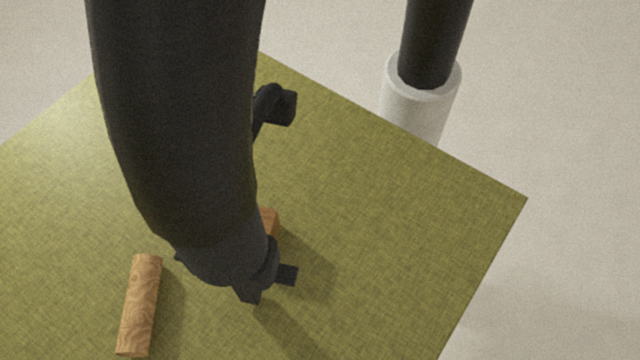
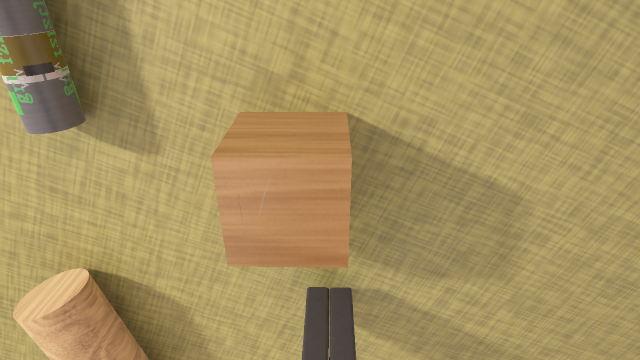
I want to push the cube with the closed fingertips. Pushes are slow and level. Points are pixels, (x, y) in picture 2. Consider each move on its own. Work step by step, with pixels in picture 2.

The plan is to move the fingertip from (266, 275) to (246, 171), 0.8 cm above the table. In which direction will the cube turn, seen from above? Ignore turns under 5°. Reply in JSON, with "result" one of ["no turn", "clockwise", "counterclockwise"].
Center of mass: (290, 184)
Looking along the push, its line passes 1.5 cm left of the center of mass.
Pushing on the left turns it clockwise.
Answer: {"result": "clockwise"}

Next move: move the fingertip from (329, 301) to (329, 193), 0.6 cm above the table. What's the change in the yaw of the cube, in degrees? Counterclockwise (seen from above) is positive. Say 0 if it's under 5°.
Center of mass: (290, 184)
Looking along the push, its line passes 1.2 cm right of the center of mass.
Pushing on the right turns it counterclockwise.
Answer: 15

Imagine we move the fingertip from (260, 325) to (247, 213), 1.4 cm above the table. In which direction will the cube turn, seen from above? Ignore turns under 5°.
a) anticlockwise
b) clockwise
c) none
Center of mass: (290, 184)
Looking along the push, its line passes 1.5 cm left of the center of mass.
Pushing on the left turns it clockwise.
Answer: b
